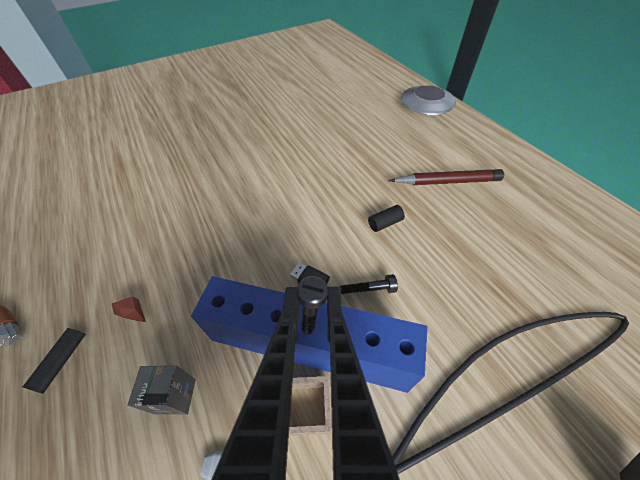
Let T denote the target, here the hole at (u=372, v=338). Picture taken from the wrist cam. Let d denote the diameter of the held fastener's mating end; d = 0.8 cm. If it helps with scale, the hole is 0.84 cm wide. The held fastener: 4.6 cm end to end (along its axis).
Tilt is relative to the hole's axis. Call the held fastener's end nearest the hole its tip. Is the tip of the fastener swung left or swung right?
It's swung left.
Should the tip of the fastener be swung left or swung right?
It should be swung right.
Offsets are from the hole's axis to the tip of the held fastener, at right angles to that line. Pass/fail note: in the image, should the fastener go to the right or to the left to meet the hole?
To the right
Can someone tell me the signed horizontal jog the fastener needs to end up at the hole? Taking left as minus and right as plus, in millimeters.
+39.2 mm
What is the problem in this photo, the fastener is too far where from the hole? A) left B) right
A
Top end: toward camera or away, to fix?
toward
